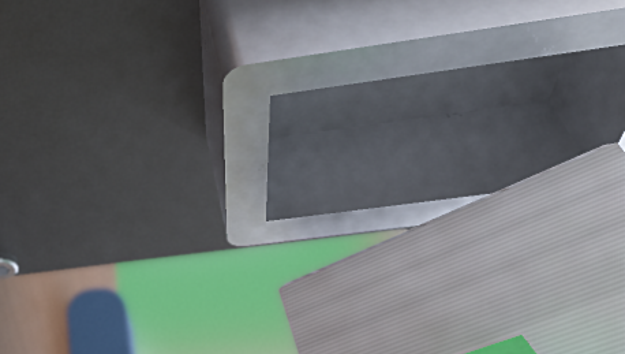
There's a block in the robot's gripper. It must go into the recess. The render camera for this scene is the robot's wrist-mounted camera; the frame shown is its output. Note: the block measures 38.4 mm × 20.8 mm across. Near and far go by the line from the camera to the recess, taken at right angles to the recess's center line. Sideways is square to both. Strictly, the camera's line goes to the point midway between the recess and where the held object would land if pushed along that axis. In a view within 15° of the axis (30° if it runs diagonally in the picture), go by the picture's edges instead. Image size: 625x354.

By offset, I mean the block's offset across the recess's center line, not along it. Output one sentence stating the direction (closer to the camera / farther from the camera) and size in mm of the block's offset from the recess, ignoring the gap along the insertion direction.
The block is 13 mm farther from the camera.
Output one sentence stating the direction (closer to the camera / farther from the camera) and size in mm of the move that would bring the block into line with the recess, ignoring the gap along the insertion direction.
Move it 13 mm closer to the camera.
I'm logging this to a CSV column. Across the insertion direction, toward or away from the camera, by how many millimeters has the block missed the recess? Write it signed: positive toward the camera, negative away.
-13
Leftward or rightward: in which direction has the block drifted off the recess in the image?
Leftward
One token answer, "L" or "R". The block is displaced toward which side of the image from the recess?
L
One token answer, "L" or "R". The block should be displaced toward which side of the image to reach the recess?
R
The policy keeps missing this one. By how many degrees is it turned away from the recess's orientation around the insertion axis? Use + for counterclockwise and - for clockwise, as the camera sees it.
28°
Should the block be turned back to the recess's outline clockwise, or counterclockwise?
clockwise
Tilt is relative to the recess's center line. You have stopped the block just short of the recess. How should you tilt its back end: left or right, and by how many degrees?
Left, 3°
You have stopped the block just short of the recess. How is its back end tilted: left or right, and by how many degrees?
Right, 3°
